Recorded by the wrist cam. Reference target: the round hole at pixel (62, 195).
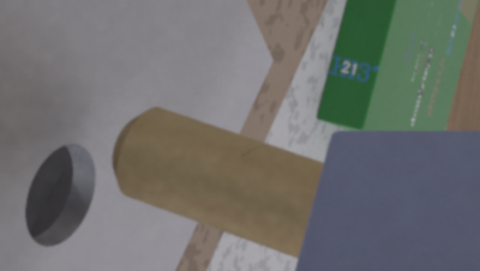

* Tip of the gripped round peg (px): (129, 146)
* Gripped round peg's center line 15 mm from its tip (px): (279, 199)
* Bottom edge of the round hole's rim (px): (45, 246)
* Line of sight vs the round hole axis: 56°
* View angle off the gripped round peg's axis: 63°
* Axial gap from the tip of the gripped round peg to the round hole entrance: 0.46 cm
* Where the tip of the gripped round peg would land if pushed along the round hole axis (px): (86, 135)
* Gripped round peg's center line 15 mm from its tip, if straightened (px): (278, 188)
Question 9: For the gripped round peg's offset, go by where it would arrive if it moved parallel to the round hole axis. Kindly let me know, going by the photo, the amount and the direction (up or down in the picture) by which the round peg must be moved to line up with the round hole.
Down, 5.9 mm
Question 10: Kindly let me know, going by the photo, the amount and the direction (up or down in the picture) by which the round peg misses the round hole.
Up, 5.9 mm
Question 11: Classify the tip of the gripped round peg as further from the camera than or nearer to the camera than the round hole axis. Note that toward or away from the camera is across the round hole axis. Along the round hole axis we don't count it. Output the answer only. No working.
Further
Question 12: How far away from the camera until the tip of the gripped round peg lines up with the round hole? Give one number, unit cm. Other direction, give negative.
-0.07
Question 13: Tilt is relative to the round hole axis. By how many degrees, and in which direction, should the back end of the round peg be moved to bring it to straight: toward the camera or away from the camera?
4°, toward the camera
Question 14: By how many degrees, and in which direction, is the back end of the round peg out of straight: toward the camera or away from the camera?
4°, away from the camera
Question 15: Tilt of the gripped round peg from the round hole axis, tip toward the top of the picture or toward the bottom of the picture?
Up
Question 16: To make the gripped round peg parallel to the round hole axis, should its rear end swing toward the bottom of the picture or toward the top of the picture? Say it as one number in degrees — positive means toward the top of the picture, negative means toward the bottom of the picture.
3
